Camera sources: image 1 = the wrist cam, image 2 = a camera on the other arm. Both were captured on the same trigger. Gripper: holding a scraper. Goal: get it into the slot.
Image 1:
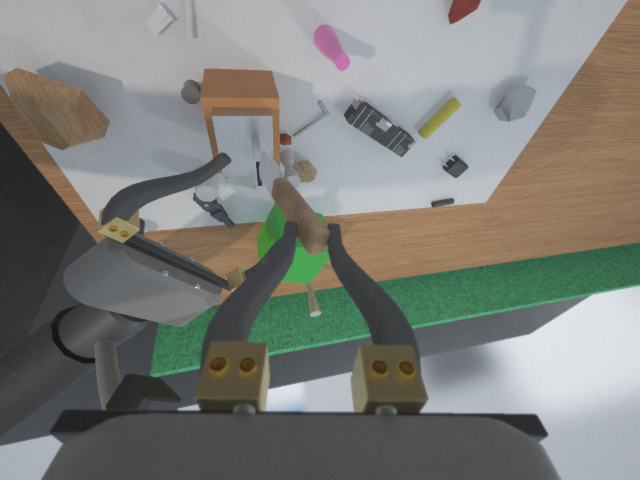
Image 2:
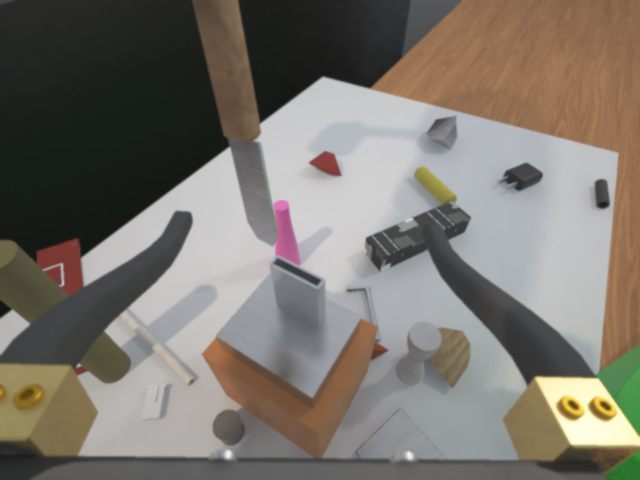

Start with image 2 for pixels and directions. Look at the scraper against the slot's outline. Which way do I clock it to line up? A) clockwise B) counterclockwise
B

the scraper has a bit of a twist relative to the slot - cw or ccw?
cw

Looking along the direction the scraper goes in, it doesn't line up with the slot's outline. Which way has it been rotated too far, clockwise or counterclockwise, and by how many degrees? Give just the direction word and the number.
clockwise 13

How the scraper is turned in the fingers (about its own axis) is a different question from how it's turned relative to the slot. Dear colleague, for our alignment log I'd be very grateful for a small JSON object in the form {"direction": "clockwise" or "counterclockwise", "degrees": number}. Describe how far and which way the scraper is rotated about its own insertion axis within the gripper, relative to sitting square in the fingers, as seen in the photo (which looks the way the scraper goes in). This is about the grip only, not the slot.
{"direction": "clockwise", "degrees": 11}

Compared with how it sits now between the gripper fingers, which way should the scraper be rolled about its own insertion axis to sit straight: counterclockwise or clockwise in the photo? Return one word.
counterclockwise

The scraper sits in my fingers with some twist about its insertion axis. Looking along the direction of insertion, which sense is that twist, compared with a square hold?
Clockwise

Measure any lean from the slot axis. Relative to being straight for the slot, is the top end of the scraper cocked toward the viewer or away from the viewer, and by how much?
Away from the viewer, 17°

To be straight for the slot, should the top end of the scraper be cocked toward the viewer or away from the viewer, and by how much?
Toward the viewer, 17°

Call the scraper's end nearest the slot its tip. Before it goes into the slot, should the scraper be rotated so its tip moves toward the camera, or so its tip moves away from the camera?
It should be rotated so its tip moves away from the camera.

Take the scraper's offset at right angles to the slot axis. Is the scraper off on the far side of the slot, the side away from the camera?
Yes

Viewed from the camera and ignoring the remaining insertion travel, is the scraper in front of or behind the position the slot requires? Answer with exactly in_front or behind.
behind

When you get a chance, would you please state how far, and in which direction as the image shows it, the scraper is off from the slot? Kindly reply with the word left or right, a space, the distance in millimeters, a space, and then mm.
left 13 mm

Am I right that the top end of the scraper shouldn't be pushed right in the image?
No
